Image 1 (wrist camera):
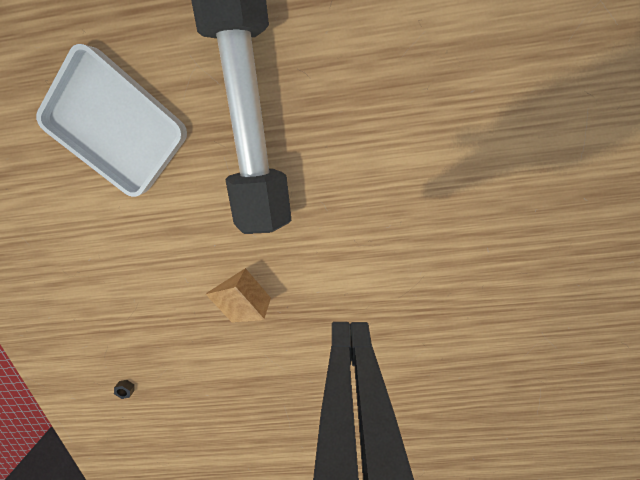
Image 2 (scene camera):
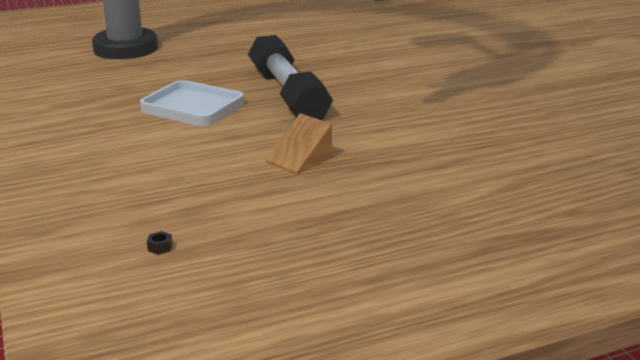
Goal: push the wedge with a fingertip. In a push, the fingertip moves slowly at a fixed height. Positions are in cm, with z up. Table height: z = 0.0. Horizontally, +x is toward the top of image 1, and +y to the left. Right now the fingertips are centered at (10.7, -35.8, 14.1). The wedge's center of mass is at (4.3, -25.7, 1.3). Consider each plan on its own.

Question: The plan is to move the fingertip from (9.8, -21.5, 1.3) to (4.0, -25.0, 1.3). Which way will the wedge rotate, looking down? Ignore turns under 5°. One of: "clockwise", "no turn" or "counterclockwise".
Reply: counterclockwise

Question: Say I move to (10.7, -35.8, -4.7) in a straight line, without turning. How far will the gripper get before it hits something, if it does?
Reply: About 14.2 cm

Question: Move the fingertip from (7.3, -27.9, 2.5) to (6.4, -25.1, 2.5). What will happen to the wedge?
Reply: It slides, and turns counterclockwise by about 35° (seen from above).

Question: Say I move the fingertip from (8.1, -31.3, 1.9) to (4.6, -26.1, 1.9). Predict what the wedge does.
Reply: It slides along with almost no turn.

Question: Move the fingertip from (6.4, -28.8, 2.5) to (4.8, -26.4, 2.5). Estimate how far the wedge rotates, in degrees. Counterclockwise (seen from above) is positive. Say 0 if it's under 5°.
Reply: 0
